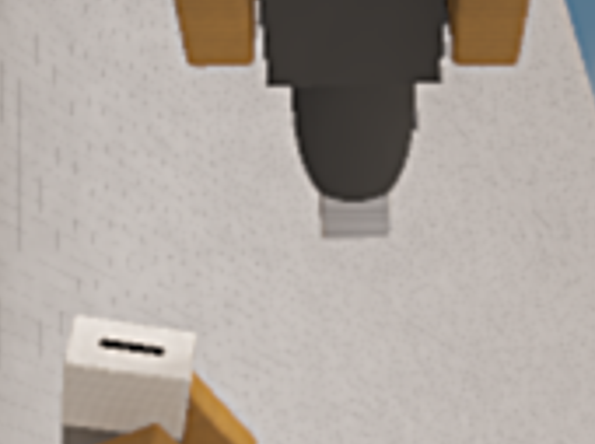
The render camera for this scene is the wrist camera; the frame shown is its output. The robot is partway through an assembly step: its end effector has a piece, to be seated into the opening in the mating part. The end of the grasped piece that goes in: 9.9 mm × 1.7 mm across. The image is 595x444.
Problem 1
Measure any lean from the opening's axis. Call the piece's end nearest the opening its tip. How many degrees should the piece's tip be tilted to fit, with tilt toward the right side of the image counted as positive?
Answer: -11°

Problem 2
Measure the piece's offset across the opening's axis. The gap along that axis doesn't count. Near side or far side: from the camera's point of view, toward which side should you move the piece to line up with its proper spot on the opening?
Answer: Near side

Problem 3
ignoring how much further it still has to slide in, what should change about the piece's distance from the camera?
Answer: make it closer

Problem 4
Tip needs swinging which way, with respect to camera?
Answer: Toward the camera.

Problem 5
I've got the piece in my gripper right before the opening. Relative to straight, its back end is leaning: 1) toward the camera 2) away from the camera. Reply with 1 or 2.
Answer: 1

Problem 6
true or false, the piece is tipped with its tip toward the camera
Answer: false

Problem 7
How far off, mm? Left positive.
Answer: -29.5 mm

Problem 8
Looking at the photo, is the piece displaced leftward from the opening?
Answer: No

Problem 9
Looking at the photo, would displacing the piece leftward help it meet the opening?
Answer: Yes
